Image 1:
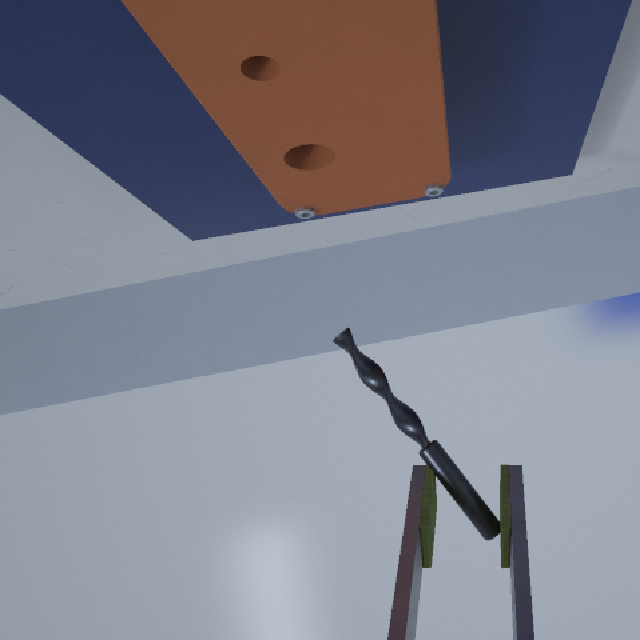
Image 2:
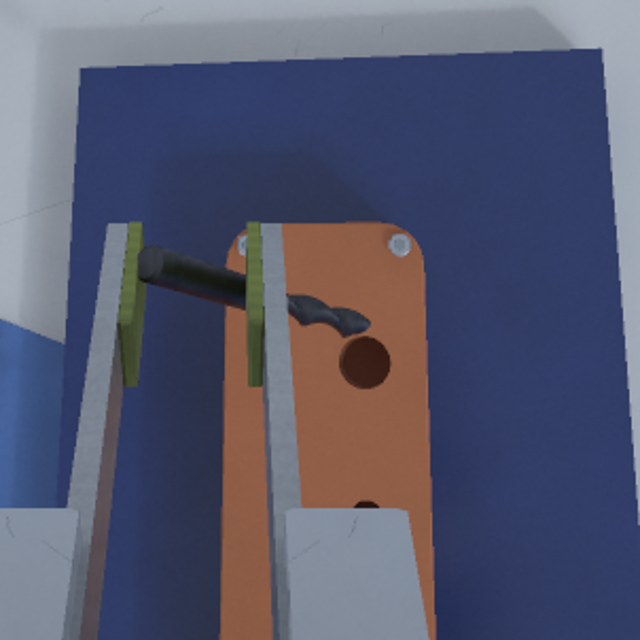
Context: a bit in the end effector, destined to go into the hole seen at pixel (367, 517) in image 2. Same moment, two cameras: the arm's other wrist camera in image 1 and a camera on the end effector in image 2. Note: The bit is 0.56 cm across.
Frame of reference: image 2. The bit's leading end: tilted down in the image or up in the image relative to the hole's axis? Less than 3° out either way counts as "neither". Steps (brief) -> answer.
Leading end at [358, 327]
50 mm back along its center line: [196, 278]
If it were straight, that would be at [339, 318]
The difference has a component of 44.1 px up in the image
At about 6.84 px/mm, that's 44.1 / 6.84 = 6.4 mm
Its tail end leans asin(6.4 / 50) = 7° that way, so its leading end points down in the image
Answer: Down

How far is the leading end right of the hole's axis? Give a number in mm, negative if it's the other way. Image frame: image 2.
1.8

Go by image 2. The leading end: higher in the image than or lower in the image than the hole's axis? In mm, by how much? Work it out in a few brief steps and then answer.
Leading end at [358, 327], hole at [367, 517]
Gap along the axis ≈ 41.5 mm
Pushed straight in, it lands at [368, 331]
Its miss has a component of 185.5 px up in the image
Scale that way ≈ 4.6 px/mm
Offset = 185.5 / 4.6 = 40.3 mm
Answer: 40.3 mm higher
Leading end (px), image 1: [340, 334]
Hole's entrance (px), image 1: [260, 68]
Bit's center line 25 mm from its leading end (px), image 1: [404, 416]
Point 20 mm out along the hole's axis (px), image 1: [277, 172]
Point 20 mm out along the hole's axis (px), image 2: [362, 532]
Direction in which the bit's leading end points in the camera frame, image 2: [0.60, 0.31, 0.73]
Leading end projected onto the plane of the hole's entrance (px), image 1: [313, 172]

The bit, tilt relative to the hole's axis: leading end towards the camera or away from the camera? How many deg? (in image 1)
2° towards

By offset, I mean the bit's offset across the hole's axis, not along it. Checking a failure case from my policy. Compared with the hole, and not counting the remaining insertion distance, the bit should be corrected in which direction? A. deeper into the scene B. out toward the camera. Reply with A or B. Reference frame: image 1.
B
